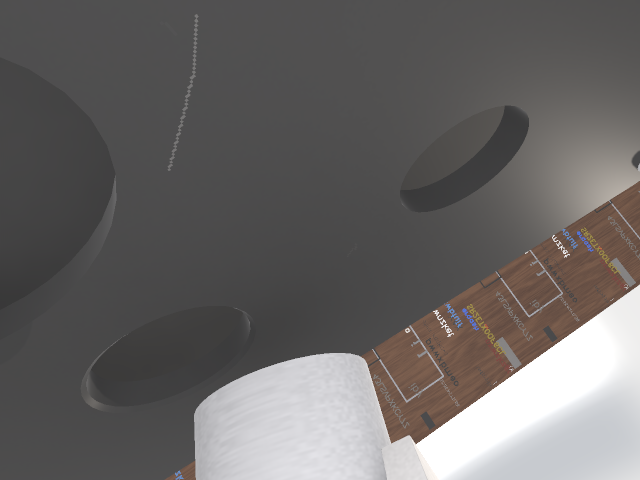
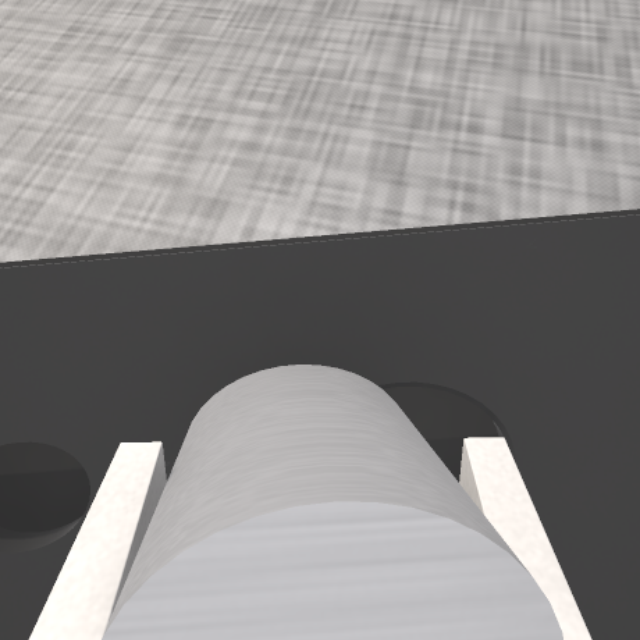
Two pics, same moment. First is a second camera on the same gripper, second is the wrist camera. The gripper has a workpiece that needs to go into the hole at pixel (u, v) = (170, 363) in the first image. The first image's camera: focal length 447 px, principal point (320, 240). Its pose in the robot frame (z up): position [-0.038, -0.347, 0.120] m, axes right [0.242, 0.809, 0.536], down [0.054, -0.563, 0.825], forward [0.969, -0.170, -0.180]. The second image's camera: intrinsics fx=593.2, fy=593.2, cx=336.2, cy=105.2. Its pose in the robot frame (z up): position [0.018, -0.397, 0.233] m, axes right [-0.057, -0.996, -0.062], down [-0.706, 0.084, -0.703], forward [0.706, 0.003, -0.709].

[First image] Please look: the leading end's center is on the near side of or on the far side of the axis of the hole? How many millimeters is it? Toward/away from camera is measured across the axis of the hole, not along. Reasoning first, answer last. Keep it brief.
The first image: leading end at (280, 393), hole at (170, 363)
The second image: leading end at (299, 445), hole at (405, 464)
Let g be the gap along the axis, d the offset away from the first image's camera, and s the offset to the right in the first image
s ≈ 20.1 mm
In the first image it looks 9.7 mm out along the axis: 0.83 g + 0.55 d - 0.06 s = 9.7
In the second image it looks -6.4 mm out along the axis: 0.34 g - 0.69 d - 0.64 s = -6.4
Solving: g = 14.6 mm, d = -2.2 mm
Final answer: Near side, 2.2 mm

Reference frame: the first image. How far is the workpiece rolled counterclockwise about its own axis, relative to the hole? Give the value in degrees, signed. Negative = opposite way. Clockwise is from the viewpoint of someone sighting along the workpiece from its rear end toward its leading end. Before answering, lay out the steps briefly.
Across its leading end, its midline runs from (204, 425) to (362, 359)
Matched to the hole, that would run from (208, 427) to (360, 357)
So it's rolled about 4° clockwise
Final answer: -4

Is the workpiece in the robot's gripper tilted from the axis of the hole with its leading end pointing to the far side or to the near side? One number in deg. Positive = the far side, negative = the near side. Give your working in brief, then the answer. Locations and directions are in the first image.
If it were straight, the workpiece would be seen about 63° from end-on
It's seen about 67° from end-on
Its rear end leans 67 - 63 = 4° to the far side, so its leading end points to the near side
Final answer: -4

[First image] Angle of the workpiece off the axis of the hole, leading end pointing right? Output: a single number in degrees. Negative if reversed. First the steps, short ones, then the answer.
Leading end at (280, 393)
10 mm back along its center line: (288, 445)
If it were straight, that would be at (294, 442)
The difference has a component of 6.0 px left
At about 5.5 px/mm, that's 6.0 / 5.5 = 1.1 mm
Its rear end leans asin(1.1 / 10) = 6° that way, so its leading end points right
Final answer: +6

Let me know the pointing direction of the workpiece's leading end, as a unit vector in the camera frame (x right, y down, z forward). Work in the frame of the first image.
[-0.21, -0.73, 0.65]

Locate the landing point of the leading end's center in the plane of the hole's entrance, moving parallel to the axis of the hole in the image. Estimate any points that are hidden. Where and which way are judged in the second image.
(305, 417)

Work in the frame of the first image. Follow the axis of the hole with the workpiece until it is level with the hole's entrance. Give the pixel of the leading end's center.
(263, 334)
